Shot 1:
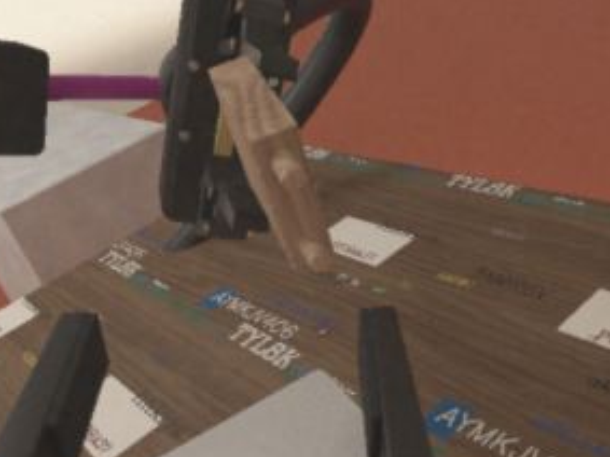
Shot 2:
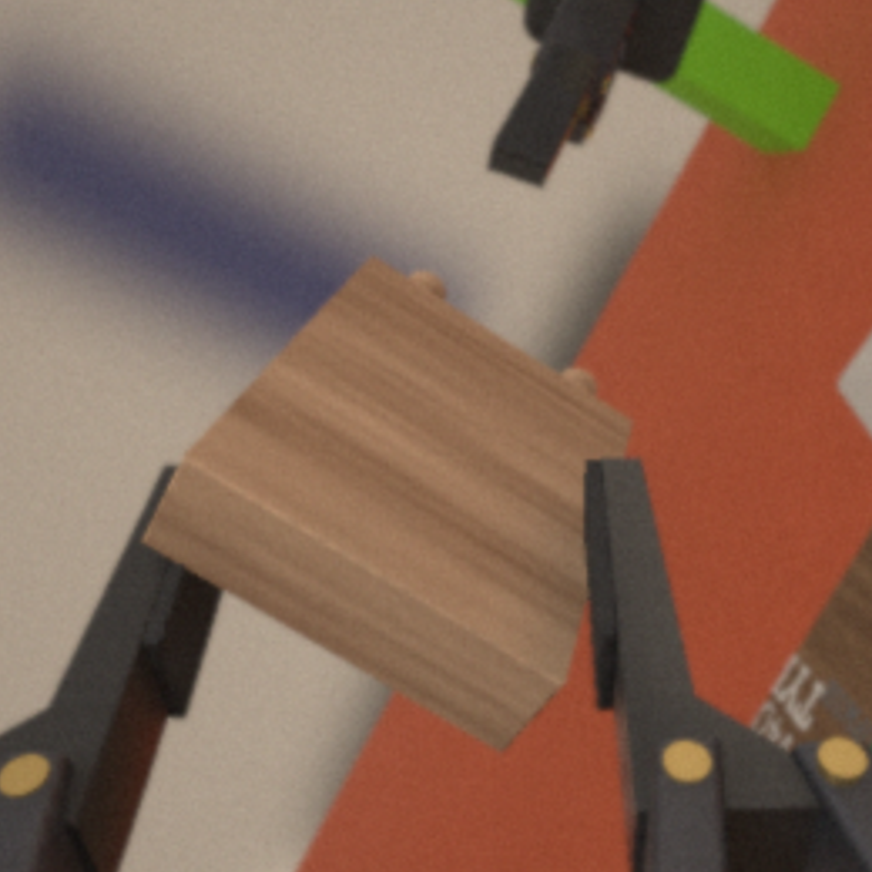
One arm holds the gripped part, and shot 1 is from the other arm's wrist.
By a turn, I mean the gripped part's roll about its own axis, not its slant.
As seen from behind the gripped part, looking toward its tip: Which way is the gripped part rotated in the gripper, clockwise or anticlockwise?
Clockwise
